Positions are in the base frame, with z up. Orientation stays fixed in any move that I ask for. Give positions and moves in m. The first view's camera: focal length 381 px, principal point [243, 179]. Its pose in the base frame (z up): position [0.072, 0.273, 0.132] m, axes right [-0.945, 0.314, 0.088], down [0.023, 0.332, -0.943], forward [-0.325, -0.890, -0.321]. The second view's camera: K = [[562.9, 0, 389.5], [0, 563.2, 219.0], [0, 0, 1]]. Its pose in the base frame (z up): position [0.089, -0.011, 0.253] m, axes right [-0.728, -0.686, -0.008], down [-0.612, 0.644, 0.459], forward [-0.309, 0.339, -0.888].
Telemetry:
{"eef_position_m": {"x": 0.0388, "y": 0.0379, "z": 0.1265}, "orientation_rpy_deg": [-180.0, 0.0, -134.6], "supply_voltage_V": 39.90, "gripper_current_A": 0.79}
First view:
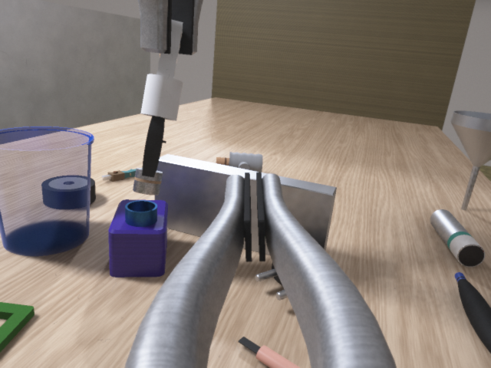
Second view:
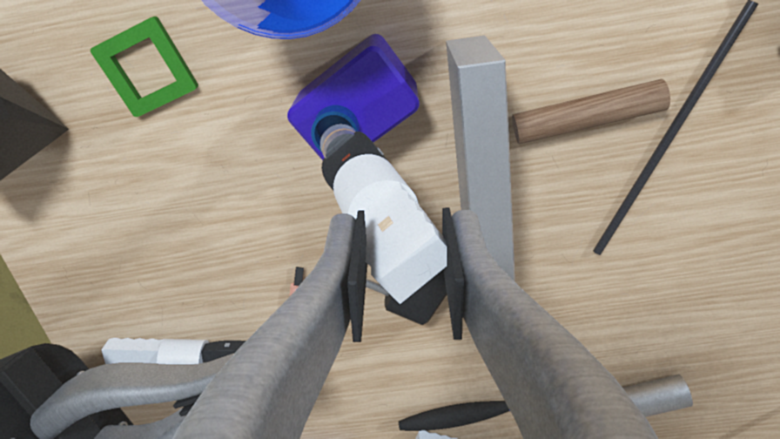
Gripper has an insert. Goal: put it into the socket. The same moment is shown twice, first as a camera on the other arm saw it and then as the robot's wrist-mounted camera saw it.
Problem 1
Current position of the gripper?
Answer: {"x": 0.0388, "y": 0.0379, "z": 0.1265}
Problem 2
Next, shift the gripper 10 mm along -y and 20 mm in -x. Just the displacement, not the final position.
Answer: {"x": -0.0200, "y": -0.0100, "z": 0.0000}
